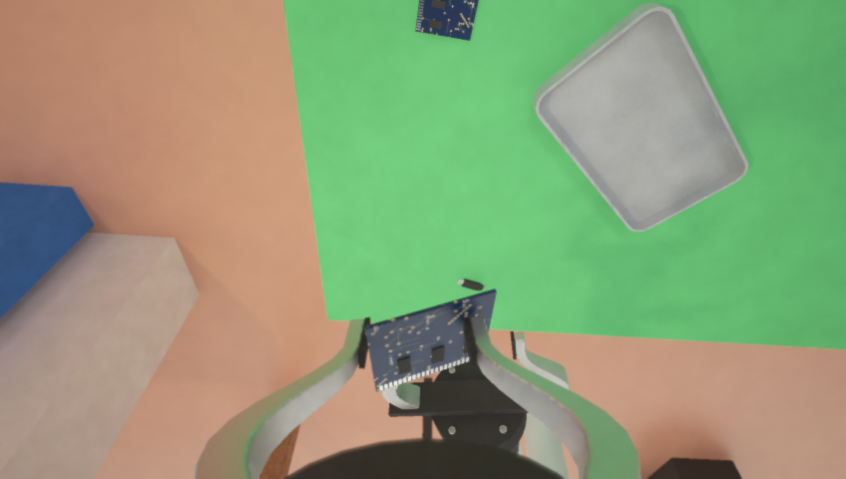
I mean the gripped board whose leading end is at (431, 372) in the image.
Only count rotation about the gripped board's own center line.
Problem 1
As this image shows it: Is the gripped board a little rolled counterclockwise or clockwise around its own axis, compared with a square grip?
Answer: counterclockwise
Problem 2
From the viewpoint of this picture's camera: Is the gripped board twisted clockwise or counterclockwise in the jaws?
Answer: counterclockwise
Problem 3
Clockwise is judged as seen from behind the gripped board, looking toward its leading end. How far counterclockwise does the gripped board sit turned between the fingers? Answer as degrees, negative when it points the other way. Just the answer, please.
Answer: 18
